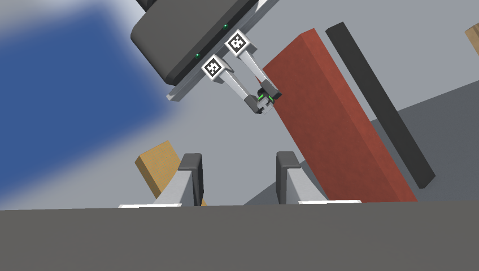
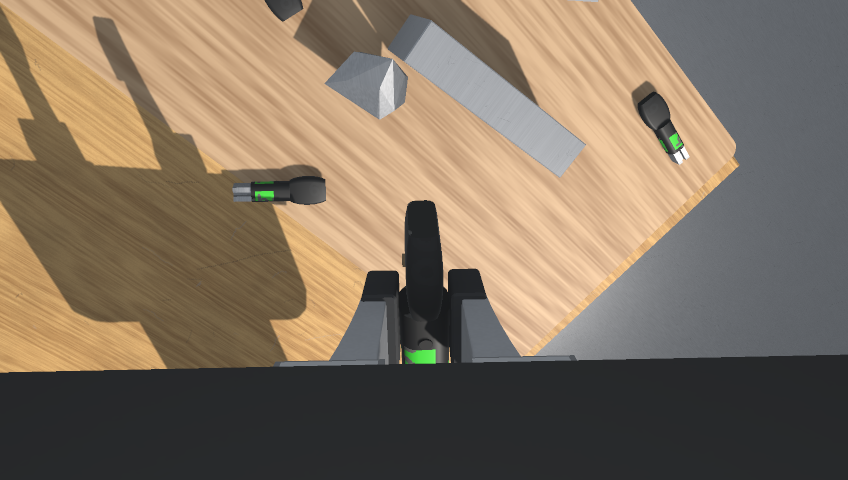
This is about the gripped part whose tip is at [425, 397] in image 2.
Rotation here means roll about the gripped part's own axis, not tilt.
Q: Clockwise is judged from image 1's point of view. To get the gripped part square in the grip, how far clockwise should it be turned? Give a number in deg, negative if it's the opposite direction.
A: -2

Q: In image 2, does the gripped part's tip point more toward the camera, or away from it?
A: away
